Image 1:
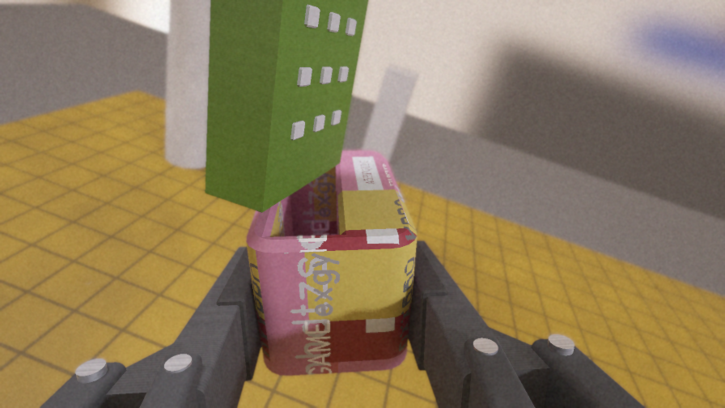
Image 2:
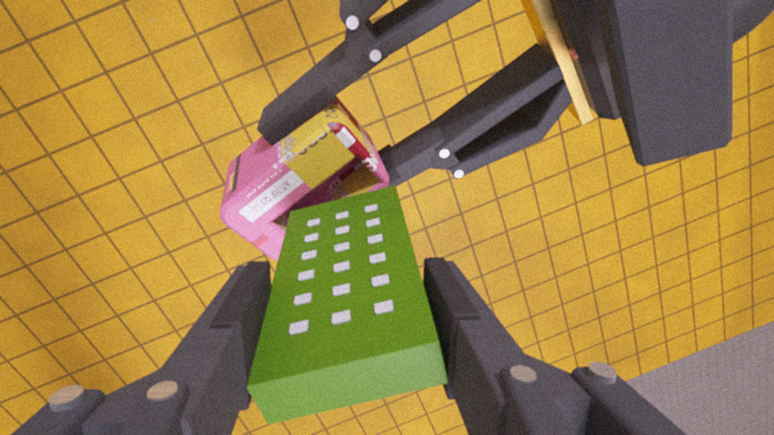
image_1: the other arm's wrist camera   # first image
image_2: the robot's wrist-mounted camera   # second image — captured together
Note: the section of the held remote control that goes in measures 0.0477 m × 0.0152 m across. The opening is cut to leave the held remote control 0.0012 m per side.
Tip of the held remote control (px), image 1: [284, 176]
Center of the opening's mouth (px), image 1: [308, 191]
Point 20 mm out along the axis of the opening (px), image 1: [305, 126]
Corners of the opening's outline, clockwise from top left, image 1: [287, 163], [335, 162], [340, 231], [268, 234]
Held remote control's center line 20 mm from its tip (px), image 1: [293, 104]
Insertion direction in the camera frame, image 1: [-0.01, 0.90, 0.44]
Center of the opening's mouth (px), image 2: [326, 203]
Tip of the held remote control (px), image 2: [347, 212]
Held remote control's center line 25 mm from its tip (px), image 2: [347, 241]
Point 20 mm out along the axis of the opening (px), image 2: [331, 229]
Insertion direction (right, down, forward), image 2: [-0.21, -0.57, 0.79]
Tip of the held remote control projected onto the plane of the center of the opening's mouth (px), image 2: [345, 203]
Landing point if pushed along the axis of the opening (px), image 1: [286, 200]
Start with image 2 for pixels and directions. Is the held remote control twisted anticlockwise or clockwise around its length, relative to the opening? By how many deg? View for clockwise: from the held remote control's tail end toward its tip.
Clockwise, 23°
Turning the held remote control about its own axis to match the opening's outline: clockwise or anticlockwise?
Anticlockwise
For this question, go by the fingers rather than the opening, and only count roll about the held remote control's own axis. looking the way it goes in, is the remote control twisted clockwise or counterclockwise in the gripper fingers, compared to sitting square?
counterclockwise
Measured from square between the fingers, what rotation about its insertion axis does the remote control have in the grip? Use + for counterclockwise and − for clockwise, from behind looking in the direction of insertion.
15°
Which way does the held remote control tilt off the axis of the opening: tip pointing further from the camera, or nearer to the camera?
Further
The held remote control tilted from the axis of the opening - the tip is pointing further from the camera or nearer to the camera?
Further
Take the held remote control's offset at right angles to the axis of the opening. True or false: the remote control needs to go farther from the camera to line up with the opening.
False
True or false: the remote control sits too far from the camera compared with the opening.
True
